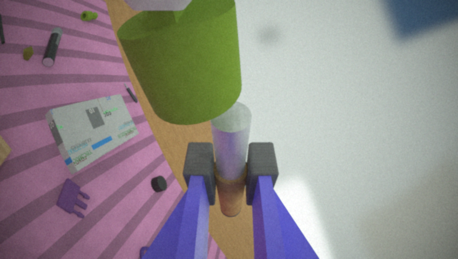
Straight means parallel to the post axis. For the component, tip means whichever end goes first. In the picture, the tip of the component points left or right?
right

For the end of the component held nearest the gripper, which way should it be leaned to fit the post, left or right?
right

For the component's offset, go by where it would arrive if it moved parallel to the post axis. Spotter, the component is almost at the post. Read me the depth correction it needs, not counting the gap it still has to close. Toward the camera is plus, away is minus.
+3.6 mm

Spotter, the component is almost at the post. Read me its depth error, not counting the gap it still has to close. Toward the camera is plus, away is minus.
-3.6 mm

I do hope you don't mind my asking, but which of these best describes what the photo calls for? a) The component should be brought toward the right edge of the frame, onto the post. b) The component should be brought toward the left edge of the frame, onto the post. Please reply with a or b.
a
